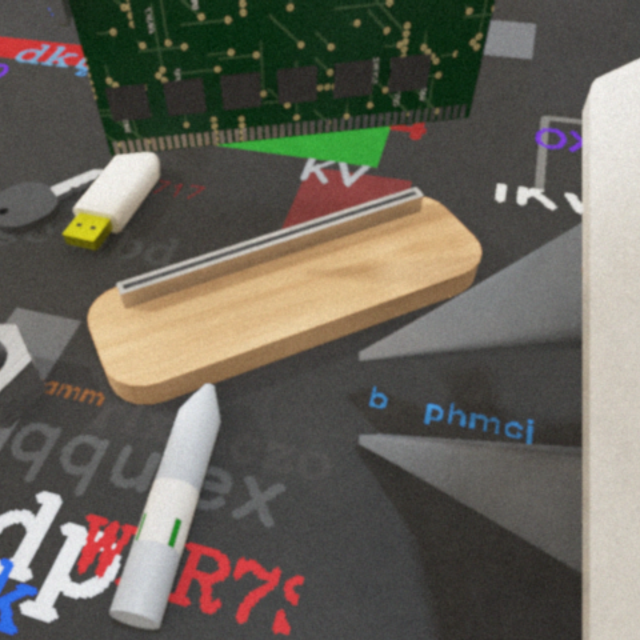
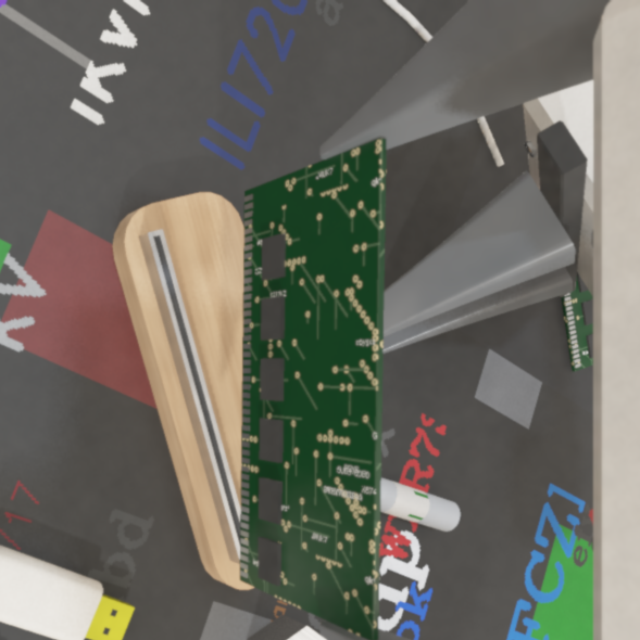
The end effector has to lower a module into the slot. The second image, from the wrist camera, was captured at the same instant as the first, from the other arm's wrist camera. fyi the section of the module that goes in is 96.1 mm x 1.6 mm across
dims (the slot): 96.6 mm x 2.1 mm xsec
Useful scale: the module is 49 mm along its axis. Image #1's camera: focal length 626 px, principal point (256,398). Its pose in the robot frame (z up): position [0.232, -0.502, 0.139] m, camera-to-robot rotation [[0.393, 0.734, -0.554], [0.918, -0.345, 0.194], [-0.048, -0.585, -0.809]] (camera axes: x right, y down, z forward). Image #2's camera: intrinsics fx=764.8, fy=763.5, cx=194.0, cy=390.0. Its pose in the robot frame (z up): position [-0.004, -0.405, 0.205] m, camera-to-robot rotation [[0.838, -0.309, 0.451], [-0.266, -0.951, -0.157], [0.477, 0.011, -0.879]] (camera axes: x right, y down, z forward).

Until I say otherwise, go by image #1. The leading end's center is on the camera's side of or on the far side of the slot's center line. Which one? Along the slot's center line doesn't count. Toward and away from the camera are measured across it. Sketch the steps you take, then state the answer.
Image #1: leading end at (289,135), slot at (276,237)
Image #2: leading end at (244,386), slot at (203,402)
Let g be the gap along the axis, d the offset away from image #1's camera, and s the offset to the right in image #1
s ≈ 4.1 mm
In image #1 it looks 26.2 mm out along the axis: 0.77 g + 0.64 d - 0.01 s = 26.2
In image #2 it looks 10.0 mm out along the axis: 0.49 g - 0.87 d + 0.05 s = 10.0
Solving: g = 29.6 mm, d = 5.4 mm
Final answer: Far side

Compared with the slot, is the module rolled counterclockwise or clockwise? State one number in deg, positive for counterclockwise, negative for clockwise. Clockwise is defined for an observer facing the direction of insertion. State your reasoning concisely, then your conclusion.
Across its leading end, its midline runs from (120,154) to (459,117)
Matched to the slot, that would run from (126,184) to (437,92)
So it's rolled about 18° clockwise
Final answer: -18

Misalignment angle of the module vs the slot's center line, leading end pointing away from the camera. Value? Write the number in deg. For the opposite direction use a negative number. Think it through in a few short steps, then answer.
If it were straight, the module would be seen about 59° from end-on
It's seen about 59° from end-on
Its rear end leans 59 - 59 = 0°
Final answer: 0
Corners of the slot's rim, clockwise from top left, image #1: (128,282), (408,192), (412,196), (130,287)
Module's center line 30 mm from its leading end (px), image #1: (287,14)
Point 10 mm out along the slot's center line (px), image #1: (276,210)
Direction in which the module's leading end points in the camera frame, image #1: [0.06, 0.59, 0.80]
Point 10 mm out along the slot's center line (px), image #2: (220,403)
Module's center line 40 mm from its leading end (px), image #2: (349,390)
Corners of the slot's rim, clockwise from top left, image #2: (155,243), (161,242), (247,550), (241,553)
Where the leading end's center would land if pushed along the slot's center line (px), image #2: (187,386)
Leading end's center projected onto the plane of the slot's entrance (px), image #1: (290,225)
